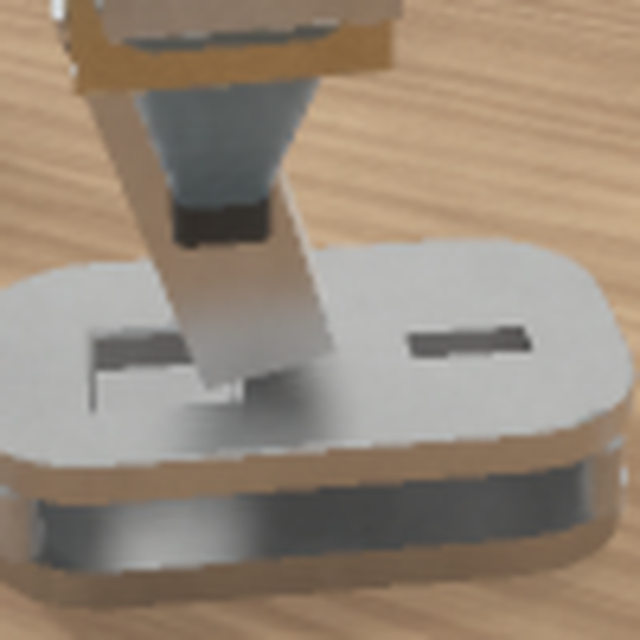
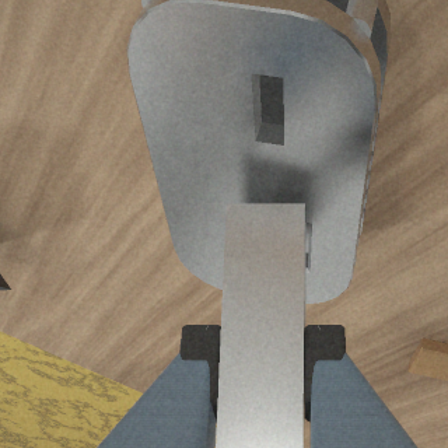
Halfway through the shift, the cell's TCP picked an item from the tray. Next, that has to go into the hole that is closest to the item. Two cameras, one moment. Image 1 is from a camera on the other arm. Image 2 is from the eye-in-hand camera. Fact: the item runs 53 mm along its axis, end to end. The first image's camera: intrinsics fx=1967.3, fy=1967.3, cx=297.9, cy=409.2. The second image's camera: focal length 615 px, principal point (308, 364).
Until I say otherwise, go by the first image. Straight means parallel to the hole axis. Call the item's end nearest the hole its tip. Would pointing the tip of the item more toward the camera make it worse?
No
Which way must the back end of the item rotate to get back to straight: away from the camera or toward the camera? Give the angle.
Away from the camera, 11.2°
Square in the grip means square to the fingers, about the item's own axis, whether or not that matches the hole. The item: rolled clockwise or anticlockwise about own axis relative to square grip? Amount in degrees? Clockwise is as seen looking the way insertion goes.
0.7 deg anticlockwise
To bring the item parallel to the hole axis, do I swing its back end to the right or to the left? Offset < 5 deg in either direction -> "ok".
Right
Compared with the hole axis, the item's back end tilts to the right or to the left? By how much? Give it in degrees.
14.0 deg left
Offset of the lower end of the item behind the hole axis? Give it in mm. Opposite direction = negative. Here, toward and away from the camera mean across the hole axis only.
0.4
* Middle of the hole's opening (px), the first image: (163, 364)
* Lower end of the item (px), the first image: (262, 326)
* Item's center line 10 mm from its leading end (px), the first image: (239, 265)
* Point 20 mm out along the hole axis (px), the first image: (153, 215)
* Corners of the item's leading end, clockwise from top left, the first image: (191, 302), (317, 265), (337, 352), (205, 391)
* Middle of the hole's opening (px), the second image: (273, 243)
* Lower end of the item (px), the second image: (268, 222)
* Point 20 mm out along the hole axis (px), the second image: (254, 312)
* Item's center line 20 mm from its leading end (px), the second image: (266, 310)
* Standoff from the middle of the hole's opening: 4.3 mm
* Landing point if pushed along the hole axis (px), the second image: (272, 207)
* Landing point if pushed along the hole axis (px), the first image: (263, 357)
